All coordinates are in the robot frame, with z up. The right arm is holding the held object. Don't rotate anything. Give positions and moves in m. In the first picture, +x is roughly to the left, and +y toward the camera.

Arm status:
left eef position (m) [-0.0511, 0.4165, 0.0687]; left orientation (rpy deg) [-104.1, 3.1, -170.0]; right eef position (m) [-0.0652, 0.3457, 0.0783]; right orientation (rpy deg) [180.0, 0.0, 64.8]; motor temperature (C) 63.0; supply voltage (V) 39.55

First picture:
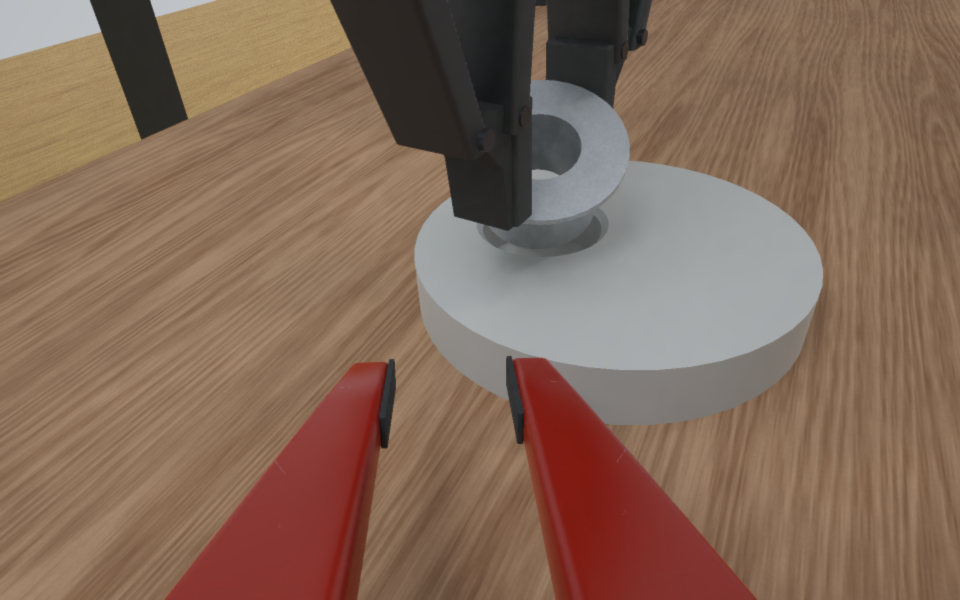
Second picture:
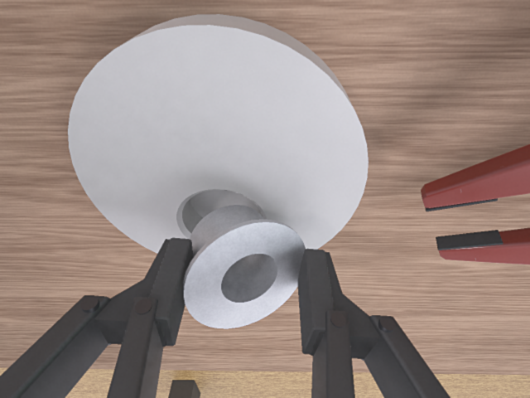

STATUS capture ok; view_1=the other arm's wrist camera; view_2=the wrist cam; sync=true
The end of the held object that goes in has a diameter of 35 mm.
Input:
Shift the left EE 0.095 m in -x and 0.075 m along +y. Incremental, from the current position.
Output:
[-0.0950, 0.0750, 0.0000]

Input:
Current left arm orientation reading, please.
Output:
[-104.1, 3.1, -170.0]

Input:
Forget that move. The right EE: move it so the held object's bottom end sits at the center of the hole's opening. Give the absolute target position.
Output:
[-0.0664, 0.3412, 0.0681]
